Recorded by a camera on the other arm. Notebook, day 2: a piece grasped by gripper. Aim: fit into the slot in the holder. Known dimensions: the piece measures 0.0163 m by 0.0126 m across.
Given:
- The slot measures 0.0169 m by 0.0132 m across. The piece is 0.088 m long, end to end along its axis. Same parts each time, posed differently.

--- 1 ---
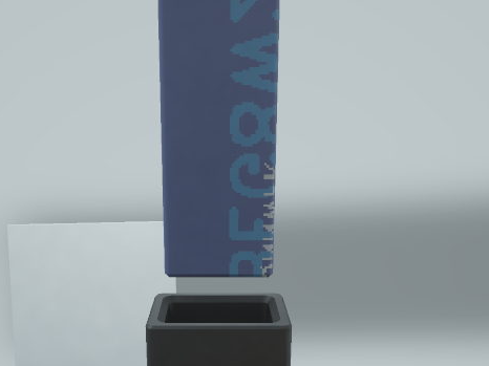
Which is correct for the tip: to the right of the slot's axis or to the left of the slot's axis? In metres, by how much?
0.000 m
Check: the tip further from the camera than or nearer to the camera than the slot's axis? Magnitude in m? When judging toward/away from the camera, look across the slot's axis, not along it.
0.000 m

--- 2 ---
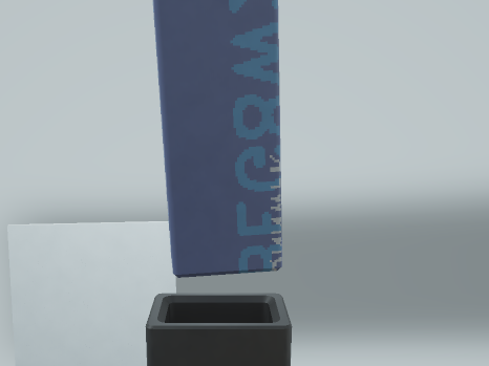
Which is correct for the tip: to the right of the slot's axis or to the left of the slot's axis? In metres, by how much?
Right, 0.001 m
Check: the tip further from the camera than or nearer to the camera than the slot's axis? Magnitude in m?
Nearer, 0.001 m

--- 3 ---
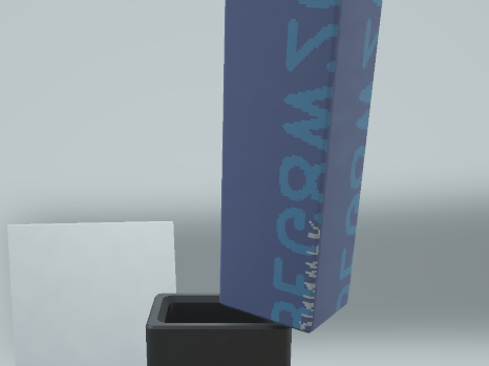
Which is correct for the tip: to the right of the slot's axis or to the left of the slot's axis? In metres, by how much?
Right, 0.010 m
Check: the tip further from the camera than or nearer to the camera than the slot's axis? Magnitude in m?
Nearer, 0.003 m

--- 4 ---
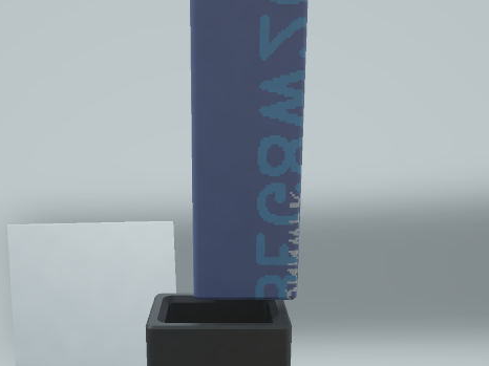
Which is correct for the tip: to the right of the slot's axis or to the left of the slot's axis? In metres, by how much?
Right, 0.004 m
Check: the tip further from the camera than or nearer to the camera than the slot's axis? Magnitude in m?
Further, 0.003 m
